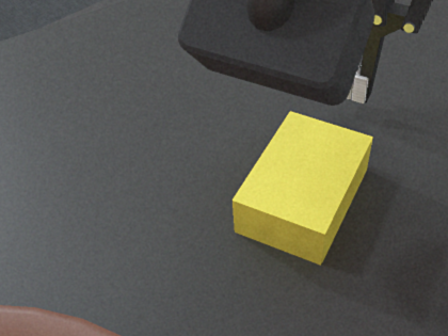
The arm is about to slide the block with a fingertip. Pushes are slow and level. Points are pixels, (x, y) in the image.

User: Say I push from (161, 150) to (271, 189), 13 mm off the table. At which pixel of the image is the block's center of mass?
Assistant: (304, 183)

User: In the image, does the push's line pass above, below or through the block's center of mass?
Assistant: Below it

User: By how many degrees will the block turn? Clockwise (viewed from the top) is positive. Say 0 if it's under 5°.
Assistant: -13
